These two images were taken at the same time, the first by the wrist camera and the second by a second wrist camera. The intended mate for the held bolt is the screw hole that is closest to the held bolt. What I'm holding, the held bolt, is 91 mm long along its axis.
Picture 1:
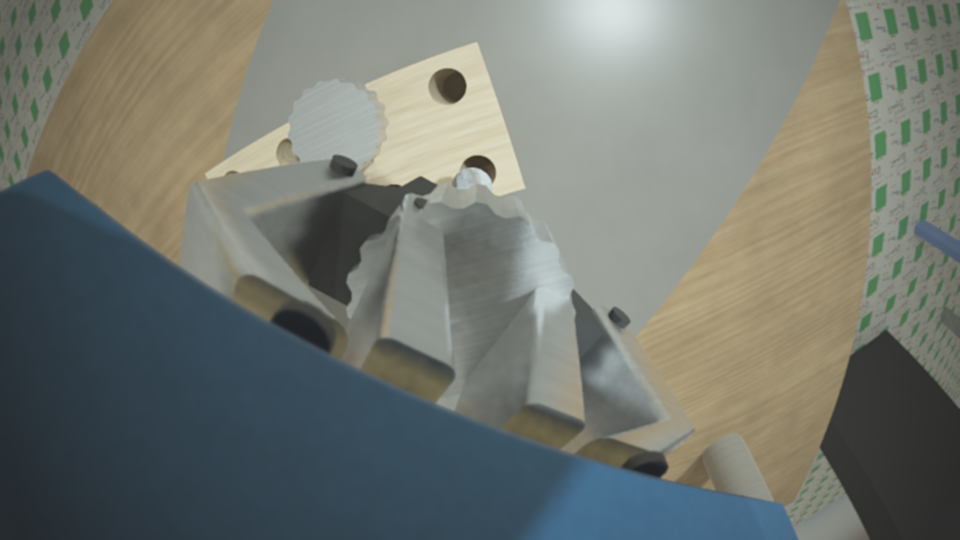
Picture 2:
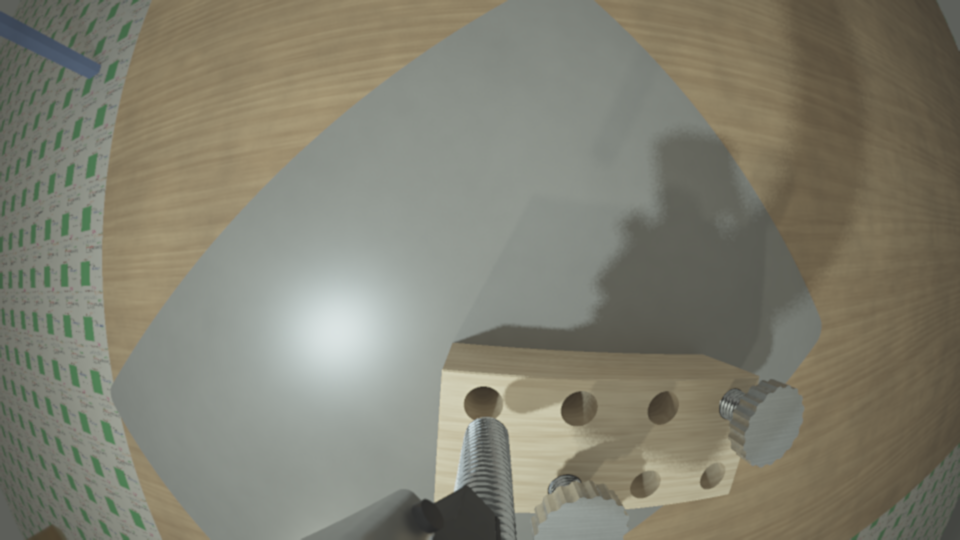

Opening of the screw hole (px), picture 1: (477, 172)
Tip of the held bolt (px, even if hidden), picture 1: (471, 187)
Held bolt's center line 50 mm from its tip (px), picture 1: (467, 230)
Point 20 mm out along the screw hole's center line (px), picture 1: (476, 183)
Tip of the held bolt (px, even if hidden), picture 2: (486, 435)
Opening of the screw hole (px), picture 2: (483, 404)
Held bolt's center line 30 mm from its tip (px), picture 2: (484, 481)
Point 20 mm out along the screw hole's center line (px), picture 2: (483, 422)
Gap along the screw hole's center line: 28.7 mm
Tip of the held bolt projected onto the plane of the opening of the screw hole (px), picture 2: (485, 407)
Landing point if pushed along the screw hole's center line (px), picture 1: (474, 170)

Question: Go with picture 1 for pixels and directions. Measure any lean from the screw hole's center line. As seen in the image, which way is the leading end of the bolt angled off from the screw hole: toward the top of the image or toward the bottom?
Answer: bottom

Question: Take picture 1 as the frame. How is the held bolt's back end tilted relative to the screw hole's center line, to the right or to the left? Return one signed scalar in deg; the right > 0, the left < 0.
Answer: +1

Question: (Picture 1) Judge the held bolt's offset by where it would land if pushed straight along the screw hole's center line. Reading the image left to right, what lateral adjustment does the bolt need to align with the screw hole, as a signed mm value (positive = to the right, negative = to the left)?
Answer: +1.4 mm

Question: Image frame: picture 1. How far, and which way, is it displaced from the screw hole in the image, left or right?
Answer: 1.4 mm left
